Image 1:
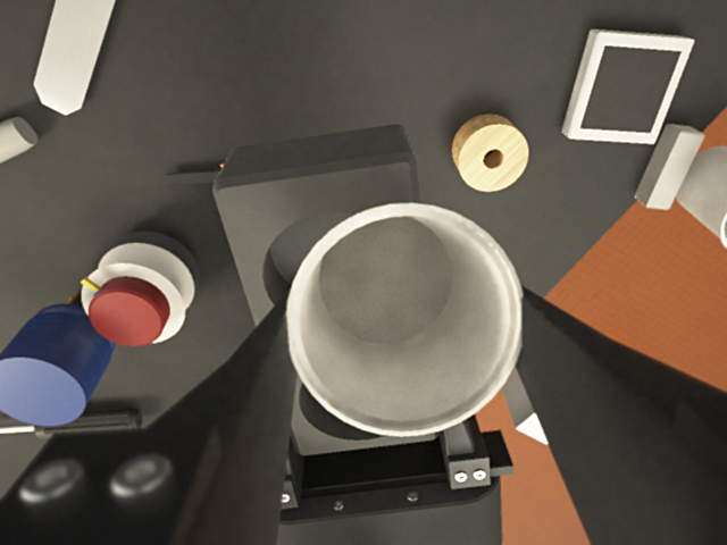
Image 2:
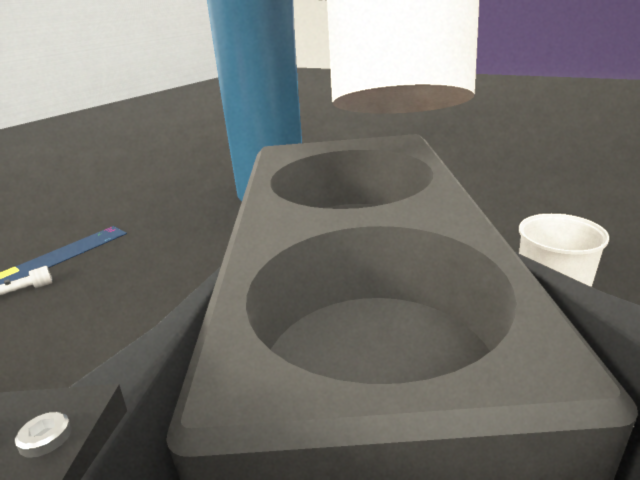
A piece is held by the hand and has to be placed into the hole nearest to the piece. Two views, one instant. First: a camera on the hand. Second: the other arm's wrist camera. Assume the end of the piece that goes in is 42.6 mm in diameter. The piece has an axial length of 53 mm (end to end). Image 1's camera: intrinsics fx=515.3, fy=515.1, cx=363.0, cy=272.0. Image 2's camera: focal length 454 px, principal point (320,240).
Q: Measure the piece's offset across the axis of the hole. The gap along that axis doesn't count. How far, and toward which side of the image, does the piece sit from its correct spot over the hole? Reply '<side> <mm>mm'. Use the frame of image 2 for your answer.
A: right 16.1mm

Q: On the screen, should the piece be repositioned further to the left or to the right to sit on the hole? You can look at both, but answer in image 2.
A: It should be repositioned further to the left.

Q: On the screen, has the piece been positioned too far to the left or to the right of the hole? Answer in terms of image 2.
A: It has been positioned too far to the right.

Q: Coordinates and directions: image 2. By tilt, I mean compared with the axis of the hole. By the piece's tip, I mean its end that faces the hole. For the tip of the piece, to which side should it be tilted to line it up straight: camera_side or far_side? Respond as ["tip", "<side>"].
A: ["tip", "far_side"]

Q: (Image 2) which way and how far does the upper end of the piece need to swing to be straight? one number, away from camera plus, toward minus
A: -23.1°

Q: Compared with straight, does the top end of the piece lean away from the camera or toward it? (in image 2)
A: away

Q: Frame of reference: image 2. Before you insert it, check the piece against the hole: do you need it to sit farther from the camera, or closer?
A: Closer

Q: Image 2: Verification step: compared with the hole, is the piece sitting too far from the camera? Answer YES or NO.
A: YES
